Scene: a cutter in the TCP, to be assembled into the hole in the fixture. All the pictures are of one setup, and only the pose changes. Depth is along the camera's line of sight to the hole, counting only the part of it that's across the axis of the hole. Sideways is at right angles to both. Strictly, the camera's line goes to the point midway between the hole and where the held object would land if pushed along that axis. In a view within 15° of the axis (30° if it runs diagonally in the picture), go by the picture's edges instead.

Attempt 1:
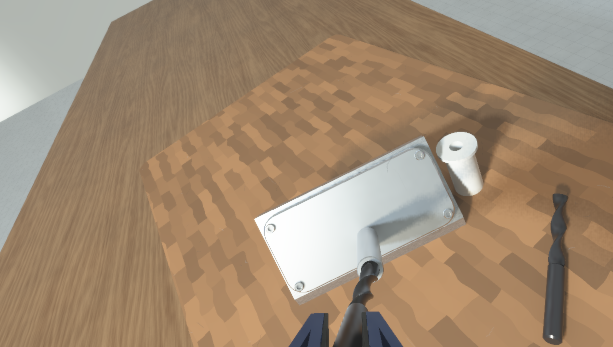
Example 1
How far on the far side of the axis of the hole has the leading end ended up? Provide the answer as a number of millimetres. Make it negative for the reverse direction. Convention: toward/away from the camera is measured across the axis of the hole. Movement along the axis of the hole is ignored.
0

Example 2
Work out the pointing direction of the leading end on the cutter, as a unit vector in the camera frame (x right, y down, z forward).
[0.13, 0.02, 0.99]

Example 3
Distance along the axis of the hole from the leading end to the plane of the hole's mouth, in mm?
2 mm

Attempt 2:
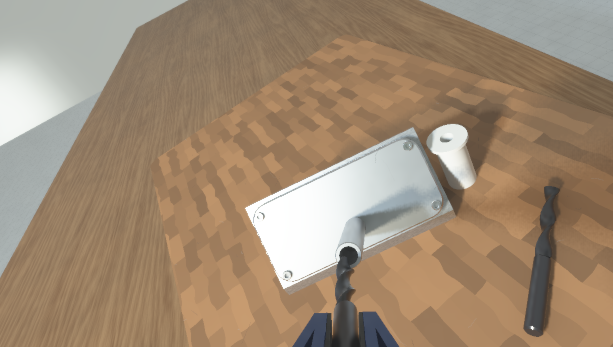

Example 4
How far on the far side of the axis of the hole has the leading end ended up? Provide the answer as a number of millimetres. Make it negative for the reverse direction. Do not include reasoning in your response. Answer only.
3

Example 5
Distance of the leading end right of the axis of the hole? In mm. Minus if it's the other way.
0

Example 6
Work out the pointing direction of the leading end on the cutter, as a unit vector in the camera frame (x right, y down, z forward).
[-0.03, -0.03, 1.00]

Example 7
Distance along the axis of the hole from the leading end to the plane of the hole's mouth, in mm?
2 mm

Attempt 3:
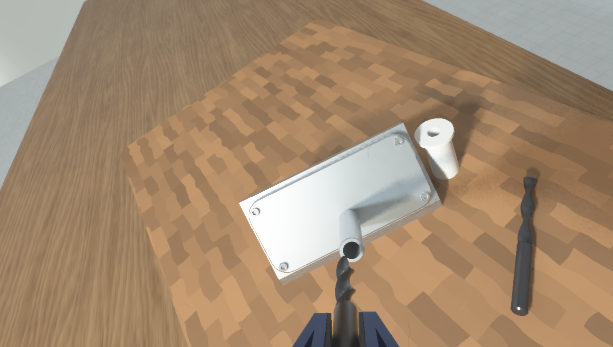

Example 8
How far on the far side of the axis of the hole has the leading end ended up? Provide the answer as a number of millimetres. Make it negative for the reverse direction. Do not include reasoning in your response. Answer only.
1

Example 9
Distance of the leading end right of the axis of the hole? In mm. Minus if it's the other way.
-3

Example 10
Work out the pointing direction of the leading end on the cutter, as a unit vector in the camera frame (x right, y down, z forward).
[-0.03, -0.03, 1.00]

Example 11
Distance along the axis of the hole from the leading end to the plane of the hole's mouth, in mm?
12 mm

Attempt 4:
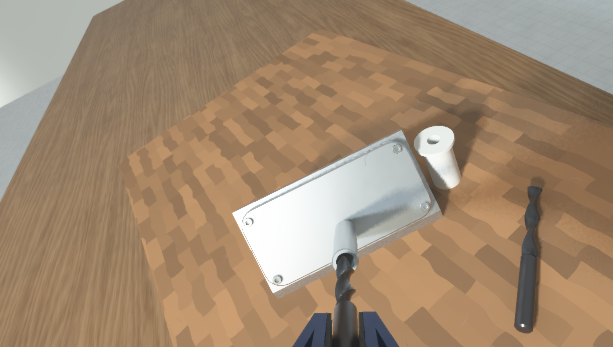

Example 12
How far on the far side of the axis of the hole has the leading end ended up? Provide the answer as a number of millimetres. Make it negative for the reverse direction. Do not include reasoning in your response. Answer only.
0

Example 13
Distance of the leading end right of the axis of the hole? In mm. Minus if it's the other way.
0

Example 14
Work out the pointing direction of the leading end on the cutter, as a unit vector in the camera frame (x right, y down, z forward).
[-0.03, -0.03, 1.00]

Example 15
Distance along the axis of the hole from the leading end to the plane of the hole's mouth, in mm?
3 mm

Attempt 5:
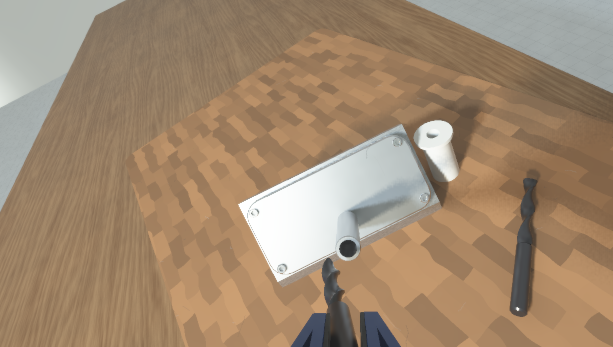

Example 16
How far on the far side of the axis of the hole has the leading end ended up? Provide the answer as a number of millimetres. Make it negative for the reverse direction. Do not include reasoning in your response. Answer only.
4

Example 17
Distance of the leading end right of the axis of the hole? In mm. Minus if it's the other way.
-8

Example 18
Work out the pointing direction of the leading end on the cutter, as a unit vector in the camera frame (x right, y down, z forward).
[-0.12, -0.01, 0.99]

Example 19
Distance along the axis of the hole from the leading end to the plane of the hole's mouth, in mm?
11 mm

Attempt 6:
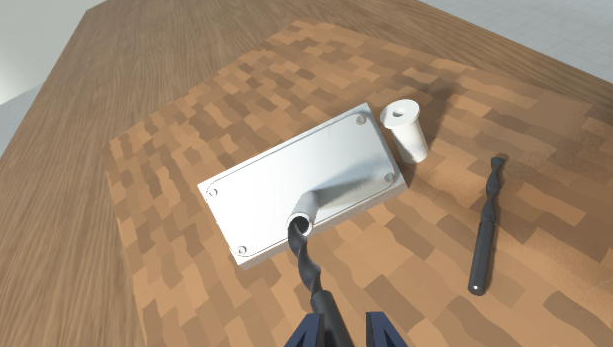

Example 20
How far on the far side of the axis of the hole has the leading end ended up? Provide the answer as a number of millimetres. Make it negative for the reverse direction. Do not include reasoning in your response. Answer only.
-1

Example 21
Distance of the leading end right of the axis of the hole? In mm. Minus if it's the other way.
-2

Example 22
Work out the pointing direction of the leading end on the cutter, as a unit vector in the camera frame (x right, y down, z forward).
[-0.34, -0.31, 0.89]

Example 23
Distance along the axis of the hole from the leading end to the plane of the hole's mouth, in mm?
10 mm

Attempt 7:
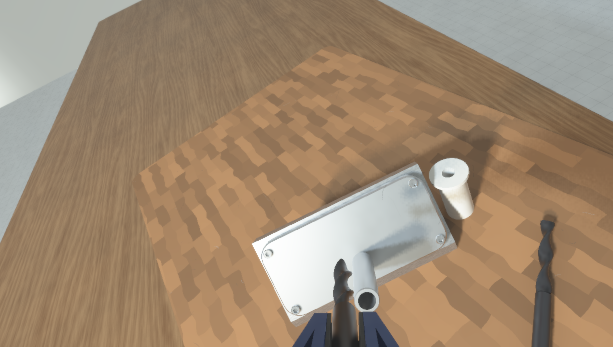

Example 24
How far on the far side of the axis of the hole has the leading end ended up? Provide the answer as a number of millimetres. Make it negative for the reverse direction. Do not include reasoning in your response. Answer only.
-18

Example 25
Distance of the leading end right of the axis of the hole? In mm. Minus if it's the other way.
-10

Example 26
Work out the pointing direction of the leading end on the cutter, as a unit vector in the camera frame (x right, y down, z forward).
[-0.04, -0.01, 1.00]

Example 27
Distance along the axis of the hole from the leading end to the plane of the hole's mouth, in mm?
8 mm

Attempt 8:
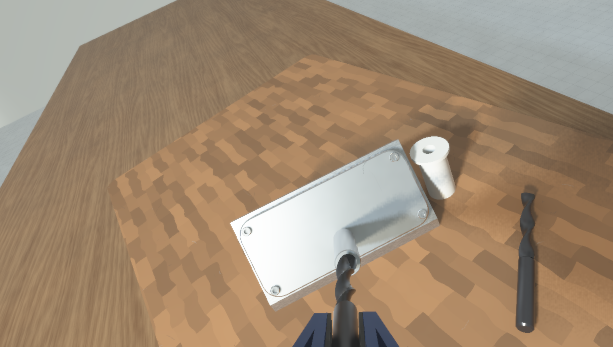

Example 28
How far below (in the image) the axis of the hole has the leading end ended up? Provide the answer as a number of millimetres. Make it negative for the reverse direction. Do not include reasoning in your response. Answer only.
-1

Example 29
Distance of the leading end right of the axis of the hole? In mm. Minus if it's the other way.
-1

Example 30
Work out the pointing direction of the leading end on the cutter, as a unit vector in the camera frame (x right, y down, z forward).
[-0.03, -0.03, 1.00]

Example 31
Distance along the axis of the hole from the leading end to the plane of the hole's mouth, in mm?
4 mm
